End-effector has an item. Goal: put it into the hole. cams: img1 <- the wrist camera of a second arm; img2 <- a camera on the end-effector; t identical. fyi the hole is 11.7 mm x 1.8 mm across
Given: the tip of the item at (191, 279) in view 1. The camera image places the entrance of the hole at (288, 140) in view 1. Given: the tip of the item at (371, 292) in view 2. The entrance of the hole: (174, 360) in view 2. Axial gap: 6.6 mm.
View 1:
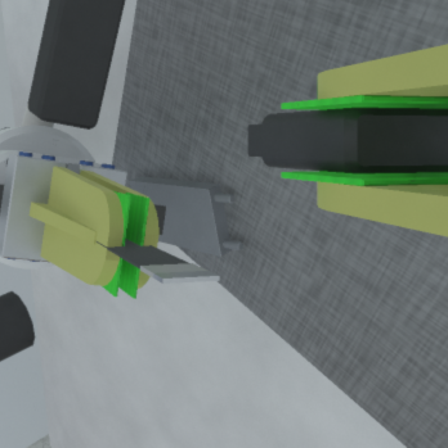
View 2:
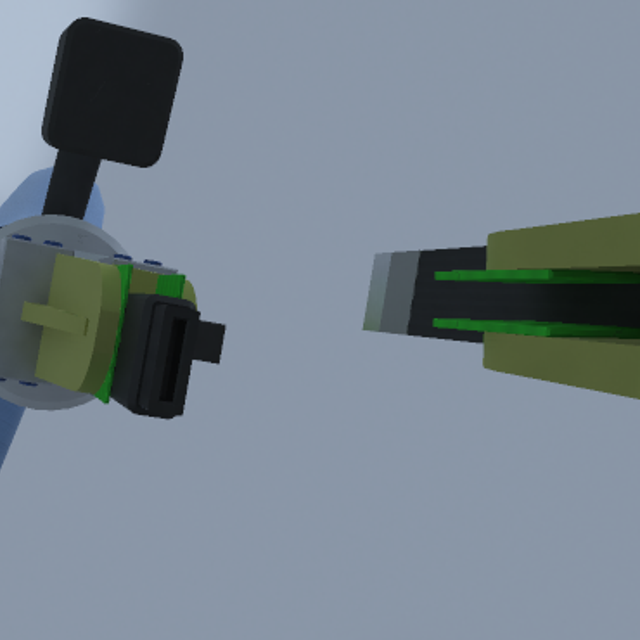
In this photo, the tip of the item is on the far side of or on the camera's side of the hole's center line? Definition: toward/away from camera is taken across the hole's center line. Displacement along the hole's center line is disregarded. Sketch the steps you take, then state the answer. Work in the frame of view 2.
View 2: leading end at (371, 292), hole at (174, 360)
View 1: leading end at (191, 279), hole at (288, 140)
Let g be the gap along the axis, d the offset away from view 2's camera, and s the offset downward in view 2
s ≈ -13.1 mm
In view 2 it looks 22.6 mm out along the axis: 0.31 g + 0.93 d + 0.19 s = 22.6
In view 1 it looks 15.4 mm out along the axis: 0.59 g + 0.04 d - 0.81 s = 15.4
Solving: g = 6.4 mm, d = 24.8 mm
Final answer: far side
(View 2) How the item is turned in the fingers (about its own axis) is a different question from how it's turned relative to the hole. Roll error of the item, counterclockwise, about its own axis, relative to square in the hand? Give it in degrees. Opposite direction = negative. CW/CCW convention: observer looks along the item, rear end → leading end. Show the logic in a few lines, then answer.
Across its leading end, its midline runs from (365, 330) to (377, 254)
Square in the fingers, that would run from (370, 330) to (372, 253)
So it's rolled about 8° clockwise
Final answer: -8
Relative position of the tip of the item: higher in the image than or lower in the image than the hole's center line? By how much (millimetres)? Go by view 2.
13.1 mm higher
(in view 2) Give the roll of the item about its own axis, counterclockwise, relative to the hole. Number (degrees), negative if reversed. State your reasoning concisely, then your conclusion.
Across its leading end, its midline runs from (365, 330) to (377, 254)
Matched to the hole, that would run from (365, 330) to (378, 254)
So it's rolled about 0°
Final answer: 0
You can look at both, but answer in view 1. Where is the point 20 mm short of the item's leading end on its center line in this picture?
(146, 256)
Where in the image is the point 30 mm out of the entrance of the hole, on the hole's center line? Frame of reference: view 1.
(201, 140)
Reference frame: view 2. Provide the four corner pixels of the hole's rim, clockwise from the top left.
(175, 318), (187, 321), (173, 402), (160, 400)
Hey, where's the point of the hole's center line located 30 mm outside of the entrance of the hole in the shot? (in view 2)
(262, 391)
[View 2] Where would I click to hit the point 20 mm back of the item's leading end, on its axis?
(471, 294)
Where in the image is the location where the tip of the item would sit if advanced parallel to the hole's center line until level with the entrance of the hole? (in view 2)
(346, 291)
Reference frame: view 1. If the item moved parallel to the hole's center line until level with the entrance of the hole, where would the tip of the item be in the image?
(210, 289)
